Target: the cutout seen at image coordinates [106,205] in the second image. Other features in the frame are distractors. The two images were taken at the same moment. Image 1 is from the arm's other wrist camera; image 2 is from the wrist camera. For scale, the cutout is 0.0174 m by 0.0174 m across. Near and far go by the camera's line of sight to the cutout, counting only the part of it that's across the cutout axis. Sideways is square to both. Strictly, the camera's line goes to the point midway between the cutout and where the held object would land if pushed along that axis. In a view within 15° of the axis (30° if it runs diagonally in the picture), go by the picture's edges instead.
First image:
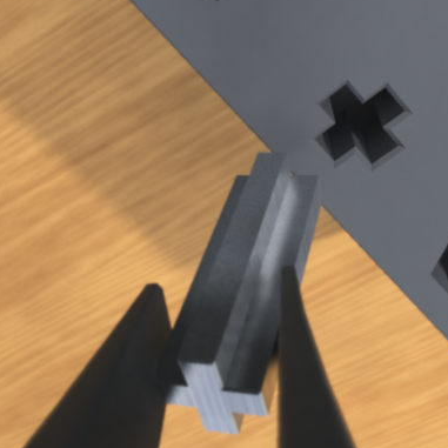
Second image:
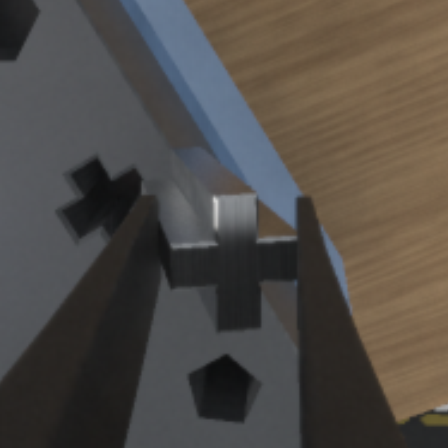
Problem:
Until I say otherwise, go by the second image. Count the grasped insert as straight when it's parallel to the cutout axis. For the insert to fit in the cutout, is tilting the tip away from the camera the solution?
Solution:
No
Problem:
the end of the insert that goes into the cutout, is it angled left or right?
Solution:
left
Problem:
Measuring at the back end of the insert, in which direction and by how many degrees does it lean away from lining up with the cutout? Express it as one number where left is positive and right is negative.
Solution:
-9°
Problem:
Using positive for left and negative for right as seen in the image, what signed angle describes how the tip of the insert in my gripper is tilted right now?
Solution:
9°
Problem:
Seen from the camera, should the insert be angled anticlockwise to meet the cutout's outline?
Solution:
Yes
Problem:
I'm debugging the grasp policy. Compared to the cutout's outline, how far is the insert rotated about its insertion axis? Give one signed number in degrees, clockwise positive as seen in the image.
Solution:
31°
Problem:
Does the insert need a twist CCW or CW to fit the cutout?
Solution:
It needs a 31° twist CCW.
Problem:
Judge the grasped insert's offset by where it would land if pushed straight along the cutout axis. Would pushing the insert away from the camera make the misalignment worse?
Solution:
No
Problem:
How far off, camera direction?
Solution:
13 mm too close to the camera.
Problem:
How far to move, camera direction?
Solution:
13 mm away from the camera.
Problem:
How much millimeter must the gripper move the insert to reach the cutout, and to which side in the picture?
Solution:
12 mm to the left
